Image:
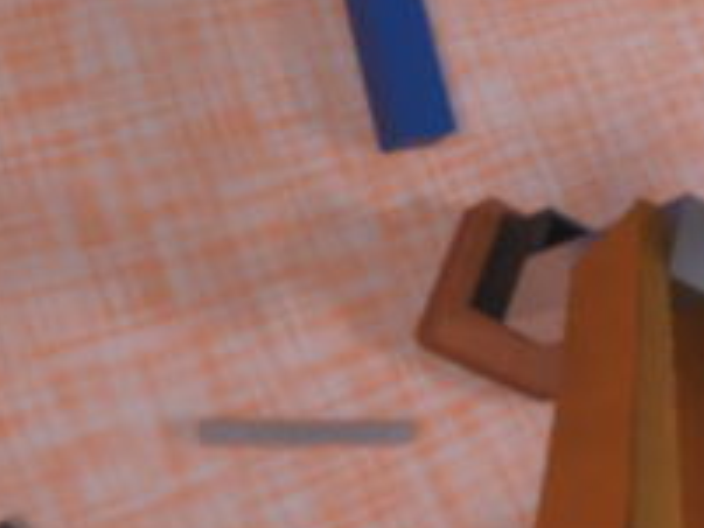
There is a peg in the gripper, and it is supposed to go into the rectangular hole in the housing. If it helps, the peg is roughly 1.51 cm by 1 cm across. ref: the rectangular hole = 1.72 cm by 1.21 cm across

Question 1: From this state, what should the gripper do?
Move the peg 6.0 mm toward the top of the picture and 11.7 mm away from the viewer. Then push it straight in.
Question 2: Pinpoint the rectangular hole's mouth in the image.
[563, 262]
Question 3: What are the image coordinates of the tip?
[534, 301]
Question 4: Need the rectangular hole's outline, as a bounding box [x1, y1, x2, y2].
[527, 215, 598, 309]
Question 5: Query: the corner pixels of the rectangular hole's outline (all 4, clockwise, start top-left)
[552, 215], [598, 239], [575, 309], [527, 285]
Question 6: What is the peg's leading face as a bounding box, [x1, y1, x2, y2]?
[502, 259, 565, 344]
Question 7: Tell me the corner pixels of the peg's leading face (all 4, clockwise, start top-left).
[525, 259], [565, 279], [544, 344], [502, 324]
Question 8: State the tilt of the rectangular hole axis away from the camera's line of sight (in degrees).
32 degrees
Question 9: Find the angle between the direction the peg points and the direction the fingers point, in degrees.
61 degrees
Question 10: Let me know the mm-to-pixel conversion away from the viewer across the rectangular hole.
4.0
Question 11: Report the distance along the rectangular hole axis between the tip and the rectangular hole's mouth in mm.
3.2 mm
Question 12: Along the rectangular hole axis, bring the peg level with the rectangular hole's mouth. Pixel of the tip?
[527, 303]
